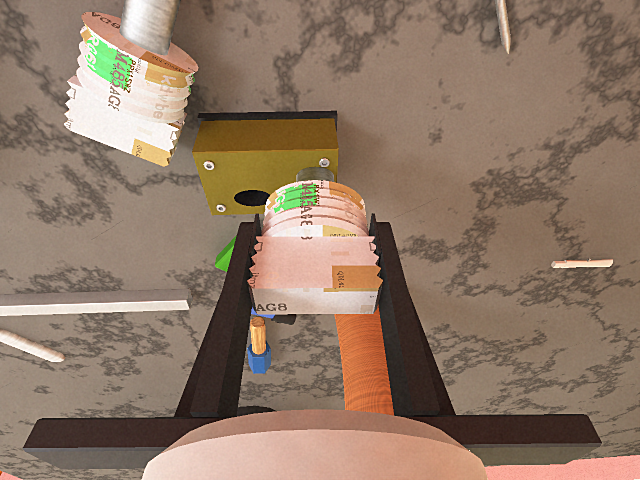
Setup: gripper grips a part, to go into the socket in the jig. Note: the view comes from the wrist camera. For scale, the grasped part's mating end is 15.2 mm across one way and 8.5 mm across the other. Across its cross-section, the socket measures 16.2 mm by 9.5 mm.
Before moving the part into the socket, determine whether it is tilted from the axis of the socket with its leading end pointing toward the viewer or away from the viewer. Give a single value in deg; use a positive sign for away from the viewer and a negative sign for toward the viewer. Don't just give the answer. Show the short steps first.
Leading end at (315, 175)
50 mm back along its center line: (315, 268)
If it were straight, that would be at (322, 275)
The difference has a component of 6.4 px toward the viewer
At about 1.89 px/mm, that's 6.4 / 1.89 = 3.4 mm
Its tail end leans asin(3.4 / 50) = 4° that way, so its leading end points away from the viewer
Final answer: 4
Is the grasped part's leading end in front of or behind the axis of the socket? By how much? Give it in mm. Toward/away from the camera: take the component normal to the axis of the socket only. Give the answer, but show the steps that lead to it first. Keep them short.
Leading end at (315, 175), socket at (252, 198)
Gap along the axis ≈ 0.6 mm
Pushed straight in, it lands at (315, 174)
Its miss has a component of 26.3 px toward the viewer
Scale that way ≈ 1.82 px/mm
Offset = 26.3 / 1.82 = 14.5 mm
Final answer: In front, 14.5 mm
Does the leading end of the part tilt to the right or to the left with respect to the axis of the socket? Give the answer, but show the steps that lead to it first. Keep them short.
Leading end at (315, 175)
50 mm back along its center line: (315, 268)
If it were straight, that would be at (322, 275)
The difference has a component of 8.1 px to the left
At about 3.18 px/mm, that's 8.1 / 3.18 = 2.5 mm
Its tail end leans asin(2.5 / 50) = 3° that way, so its leading end points to the right
Final answer: Right
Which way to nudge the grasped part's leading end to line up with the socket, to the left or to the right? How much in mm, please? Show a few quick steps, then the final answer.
Leading end at (315, 175), socket at (252, 198)
Gap along the axis ≈ 0.6 mm
Pushed straight in, it lands at (315, 174)
Its miss has a component of 61.7 px to the right
Scale that way ≈ 2.38 px/mm
Offset = 61.7 / 2.38 = 25.9 mm
Final answer: Left, 25.9 mm
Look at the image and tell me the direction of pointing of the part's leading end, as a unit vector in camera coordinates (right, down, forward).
[-0.01, -0.71, 0.71]
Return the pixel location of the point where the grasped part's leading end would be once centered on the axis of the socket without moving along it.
(252, 199)
